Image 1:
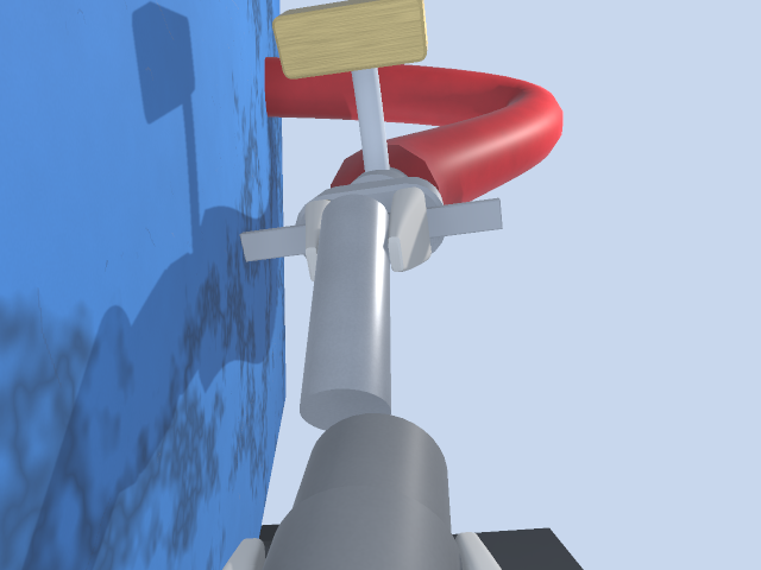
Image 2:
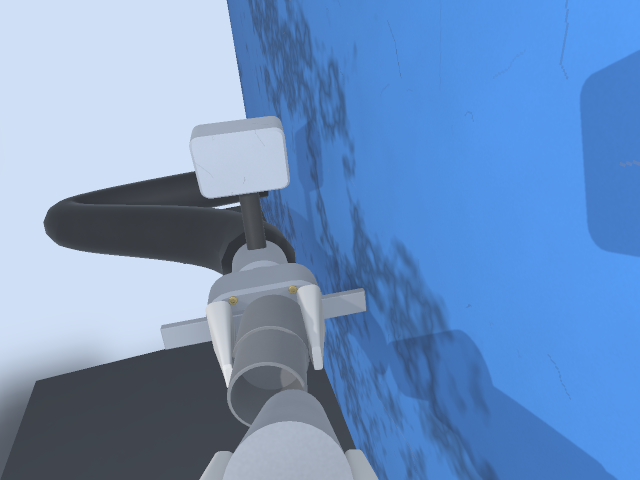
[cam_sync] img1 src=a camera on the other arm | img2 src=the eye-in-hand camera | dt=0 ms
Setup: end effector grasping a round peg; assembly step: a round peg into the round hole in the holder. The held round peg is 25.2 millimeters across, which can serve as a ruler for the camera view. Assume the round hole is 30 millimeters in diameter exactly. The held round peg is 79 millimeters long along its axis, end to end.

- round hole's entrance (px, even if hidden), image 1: (377, 473)
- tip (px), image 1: (345, 412)
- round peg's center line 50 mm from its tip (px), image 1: (352, 278)
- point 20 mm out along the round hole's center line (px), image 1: (383, 427)
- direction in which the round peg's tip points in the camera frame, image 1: [0.00, 0.75, -0.66]
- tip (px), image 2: (292, 426)
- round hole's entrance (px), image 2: (267, 397)
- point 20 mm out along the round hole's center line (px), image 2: (264, 432)
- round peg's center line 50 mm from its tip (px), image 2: (290, 457)
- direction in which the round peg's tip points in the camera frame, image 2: [-0.05, 0.24, 0.97]
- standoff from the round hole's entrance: 22.0 mm
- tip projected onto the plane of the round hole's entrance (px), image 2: (292, 388)
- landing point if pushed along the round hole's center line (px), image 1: (332, 461)

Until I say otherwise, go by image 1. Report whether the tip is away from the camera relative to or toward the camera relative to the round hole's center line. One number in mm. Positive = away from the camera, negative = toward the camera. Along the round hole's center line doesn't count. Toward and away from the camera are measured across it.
-0.8

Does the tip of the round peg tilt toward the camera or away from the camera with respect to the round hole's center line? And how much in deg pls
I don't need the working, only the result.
away, 30 degrees

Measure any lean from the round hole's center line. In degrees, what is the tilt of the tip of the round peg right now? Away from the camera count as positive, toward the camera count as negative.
+30°

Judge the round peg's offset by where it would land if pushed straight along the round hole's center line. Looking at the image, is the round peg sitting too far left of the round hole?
Yes

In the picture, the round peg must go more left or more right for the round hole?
More right

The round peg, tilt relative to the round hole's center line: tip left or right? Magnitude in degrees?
right, 9 degrees

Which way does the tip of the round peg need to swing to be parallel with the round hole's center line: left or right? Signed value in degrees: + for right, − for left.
-9

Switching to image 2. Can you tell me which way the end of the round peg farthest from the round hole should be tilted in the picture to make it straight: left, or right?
Right

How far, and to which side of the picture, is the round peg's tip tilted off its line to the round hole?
2° to the right
